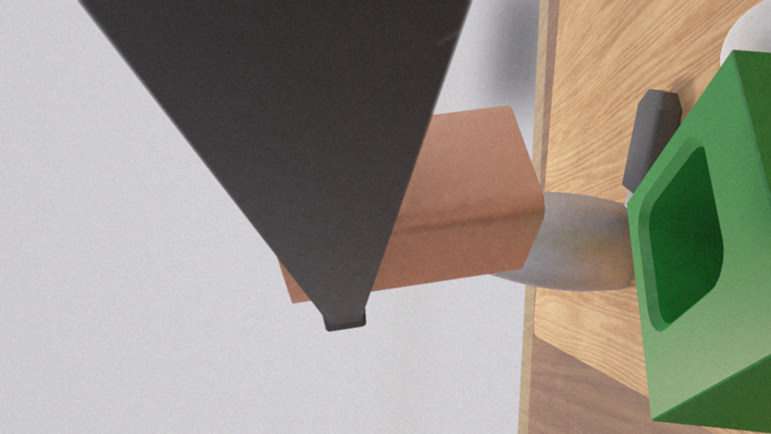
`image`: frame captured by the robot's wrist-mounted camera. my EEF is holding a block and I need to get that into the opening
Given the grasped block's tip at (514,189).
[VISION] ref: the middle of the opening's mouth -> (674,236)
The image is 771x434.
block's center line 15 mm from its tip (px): (450,198)
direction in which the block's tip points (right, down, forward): [0.99, -0.14, 0.08]
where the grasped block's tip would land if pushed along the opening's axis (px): (674,204)
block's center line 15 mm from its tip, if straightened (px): (448,183)
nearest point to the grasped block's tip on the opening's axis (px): (512,221)
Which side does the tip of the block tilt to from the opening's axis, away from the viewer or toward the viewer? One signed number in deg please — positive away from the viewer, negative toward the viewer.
8
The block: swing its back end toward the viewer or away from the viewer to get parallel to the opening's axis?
away
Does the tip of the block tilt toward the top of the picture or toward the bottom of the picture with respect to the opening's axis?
up
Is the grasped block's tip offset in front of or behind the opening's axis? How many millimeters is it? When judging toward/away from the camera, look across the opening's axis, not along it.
behind, 1 mm
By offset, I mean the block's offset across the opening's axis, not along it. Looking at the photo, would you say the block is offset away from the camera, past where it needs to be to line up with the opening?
Yes
